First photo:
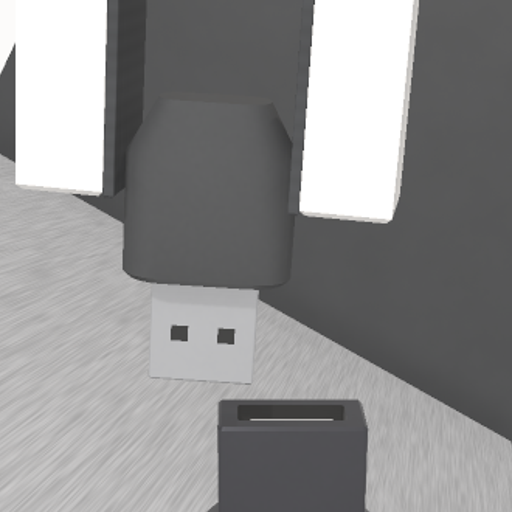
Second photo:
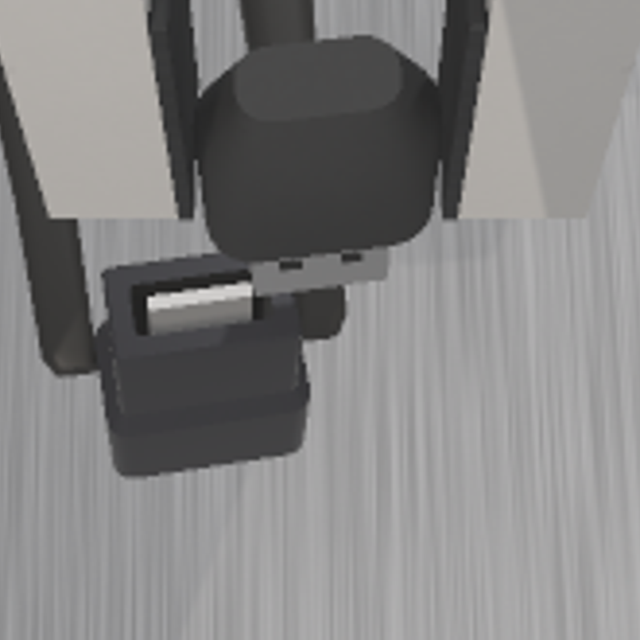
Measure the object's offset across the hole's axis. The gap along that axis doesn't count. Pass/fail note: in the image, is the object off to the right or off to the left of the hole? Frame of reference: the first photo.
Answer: Off to the left

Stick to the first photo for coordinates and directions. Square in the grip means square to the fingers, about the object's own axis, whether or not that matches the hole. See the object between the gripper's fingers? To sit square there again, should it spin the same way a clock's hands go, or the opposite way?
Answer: It should spin the same way as a clock's hands, by 8°.

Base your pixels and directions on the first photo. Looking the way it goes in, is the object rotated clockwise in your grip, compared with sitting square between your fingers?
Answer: No

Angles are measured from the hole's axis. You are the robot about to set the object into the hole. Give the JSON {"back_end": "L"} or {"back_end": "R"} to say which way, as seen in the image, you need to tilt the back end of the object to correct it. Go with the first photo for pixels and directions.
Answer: {"back_end": "L"}
